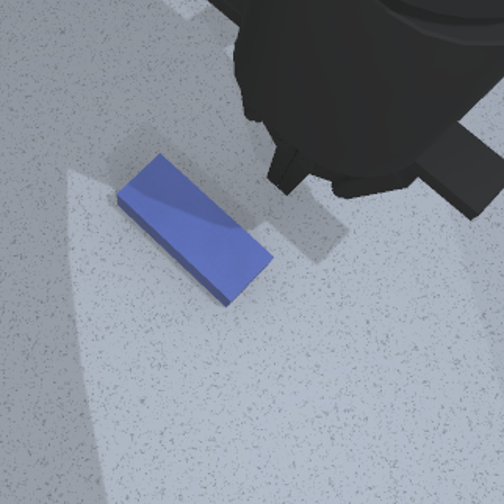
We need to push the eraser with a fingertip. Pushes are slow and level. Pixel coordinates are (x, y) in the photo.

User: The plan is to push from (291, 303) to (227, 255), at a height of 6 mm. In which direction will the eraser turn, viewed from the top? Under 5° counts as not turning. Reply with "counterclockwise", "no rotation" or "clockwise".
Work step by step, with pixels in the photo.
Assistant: In the photo, it goes mostly left.
The center of mass is at (193, 230).
The push's line passes through the center of mass.
Pushing left, through the center of mass, slides it with almost no turn.
Answer: no rotation
